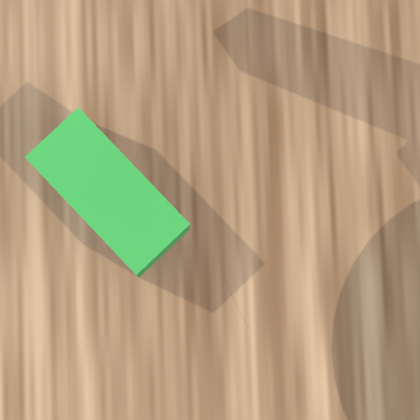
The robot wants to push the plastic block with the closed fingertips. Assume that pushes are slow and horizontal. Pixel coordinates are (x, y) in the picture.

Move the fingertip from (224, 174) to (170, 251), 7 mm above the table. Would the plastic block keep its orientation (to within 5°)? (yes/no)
no
